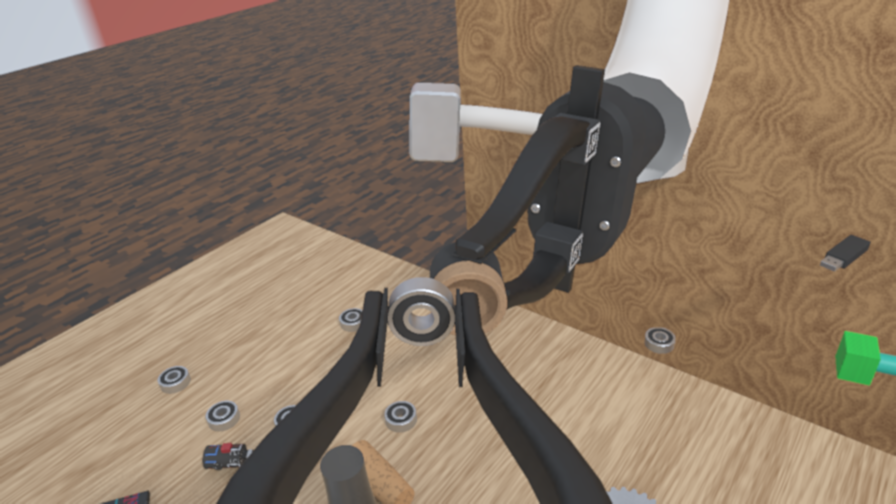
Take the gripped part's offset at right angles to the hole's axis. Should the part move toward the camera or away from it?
away
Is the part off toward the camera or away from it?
toward
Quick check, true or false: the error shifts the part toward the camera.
True
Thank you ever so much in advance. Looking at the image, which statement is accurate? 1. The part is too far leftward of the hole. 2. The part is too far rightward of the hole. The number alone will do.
1
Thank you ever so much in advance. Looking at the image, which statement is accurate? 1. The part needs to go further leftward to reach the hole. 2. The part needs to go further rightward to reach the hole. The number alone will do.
2
